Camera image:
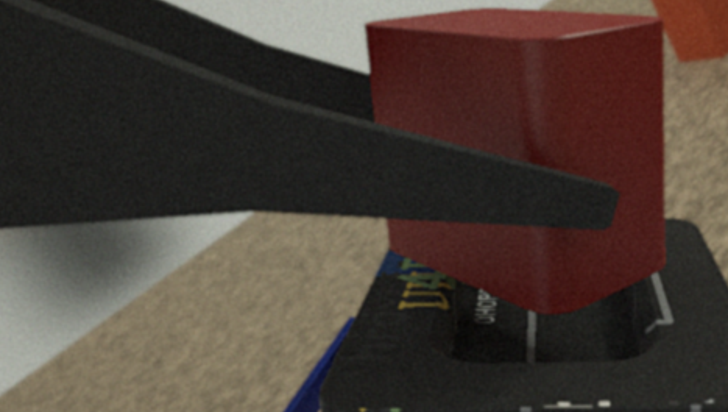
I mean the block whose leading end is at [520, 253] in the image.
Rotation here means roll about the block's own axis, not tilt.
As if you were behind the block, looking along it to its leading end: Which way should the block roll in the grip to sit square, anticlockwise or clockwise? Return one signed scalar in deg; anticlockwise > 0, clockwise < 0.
-24
